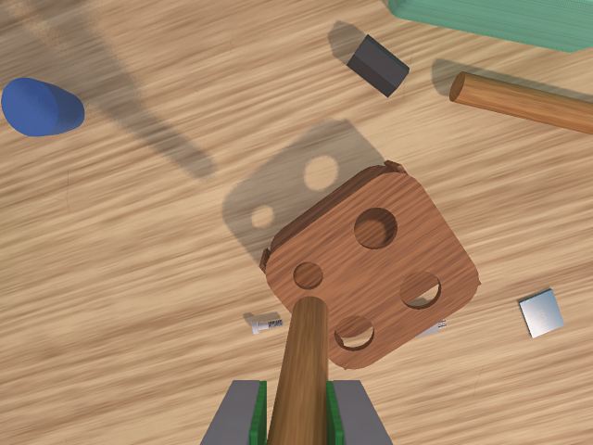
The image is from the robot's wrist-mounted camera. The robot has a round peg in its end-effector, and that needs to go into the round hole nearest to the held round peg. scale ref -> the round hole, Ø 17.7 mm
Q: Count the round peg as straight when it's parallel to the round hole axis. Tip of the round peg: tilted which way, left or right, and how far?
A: 5.7° to the right
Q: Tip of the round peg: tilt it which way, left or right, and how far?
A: 5.7° to the left
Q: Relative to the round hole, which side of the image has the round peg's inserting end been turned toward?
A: Right
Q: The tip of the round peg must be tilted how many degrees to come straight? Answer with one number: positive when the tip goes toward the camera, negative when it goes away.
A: -2.2°
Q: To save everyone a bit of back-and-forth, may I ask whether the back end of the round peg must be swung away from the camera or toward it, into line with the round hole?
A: Toward
